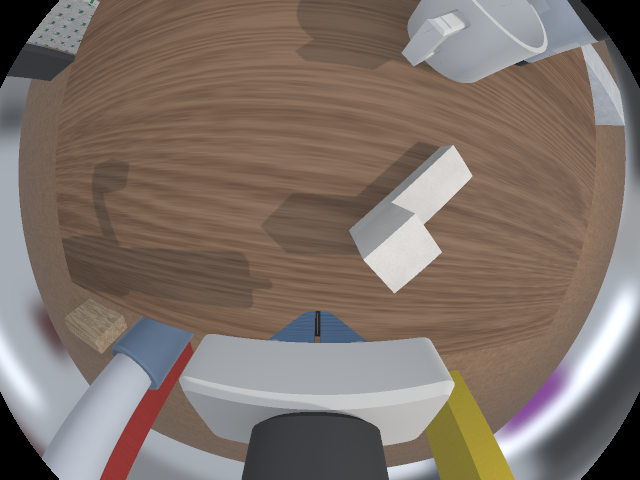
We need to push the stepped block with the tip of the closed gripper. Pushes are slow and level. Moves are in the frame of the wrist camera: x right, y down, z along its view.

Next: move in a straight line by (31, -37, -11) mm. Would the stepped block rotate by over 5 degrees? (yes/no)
no
